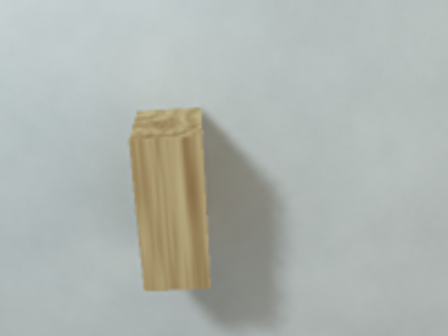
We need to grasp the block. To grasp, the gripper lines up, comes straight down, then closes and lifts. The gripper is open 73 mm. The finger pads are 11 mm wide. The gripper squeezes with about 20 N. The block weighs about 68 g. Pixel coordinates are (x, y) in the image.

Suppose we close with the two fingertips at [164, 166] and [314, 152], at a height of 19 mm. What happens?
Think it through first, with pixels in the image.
Way in: a finger hits the block at [159, 198].
Answer: A finger hits the block on the way in.
